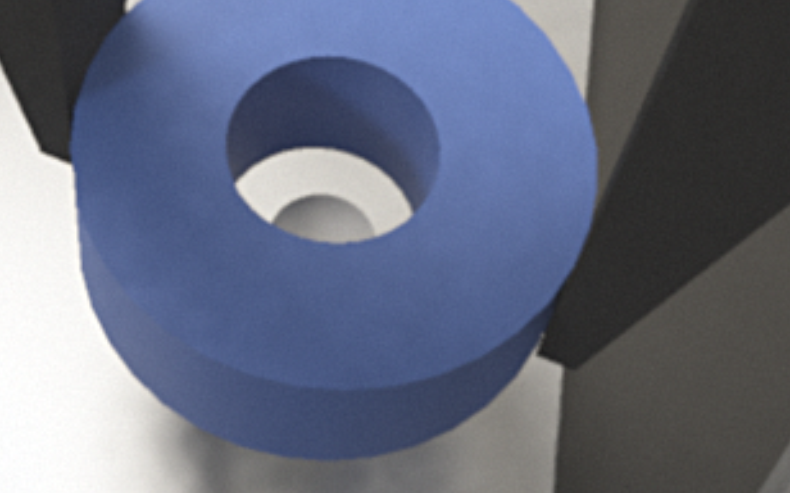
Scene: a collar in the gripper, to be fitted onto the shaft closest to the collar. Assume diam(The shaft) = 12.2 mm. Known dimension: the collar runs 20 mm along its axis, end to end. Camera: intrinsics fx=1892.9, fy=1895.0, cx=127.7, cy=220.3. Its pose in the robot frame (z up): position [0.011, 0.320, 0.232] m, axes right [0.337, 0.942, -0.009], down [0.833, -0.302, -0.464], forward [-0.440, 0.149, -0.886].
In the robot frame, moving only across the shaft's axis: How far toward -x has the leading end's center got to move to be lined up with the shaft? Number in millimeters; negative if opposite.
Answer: -1
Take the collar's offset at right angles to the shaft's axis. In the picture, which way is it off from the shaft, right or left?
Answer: left
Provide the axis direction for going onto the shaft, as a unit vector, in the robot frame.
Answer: [0.00, 0.00, -1.00]
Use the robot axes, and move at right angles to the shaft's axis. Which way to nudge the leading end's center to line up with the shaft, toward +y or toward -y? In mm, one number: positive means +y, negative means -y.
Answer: 0
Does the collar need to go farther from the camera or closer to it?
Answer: Closer to the camera, by 1 mm.
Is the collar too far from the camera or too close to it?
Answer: Too far from the camera, by 1 mm.
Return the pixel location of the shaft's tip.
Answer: (321, 242)
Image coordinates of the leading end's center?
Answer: (317, 234)
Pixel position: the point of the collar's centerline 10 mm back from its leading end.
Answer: (325, 191)
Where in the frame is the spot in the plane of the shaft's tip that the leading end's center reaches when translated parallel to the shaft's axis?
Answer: (317, 235)
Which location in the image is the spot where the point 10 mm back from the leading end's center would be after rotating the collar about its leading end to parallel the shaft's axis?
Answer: (325, 191)
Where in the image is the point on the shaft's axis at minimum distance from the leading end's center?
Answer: (322, 241)
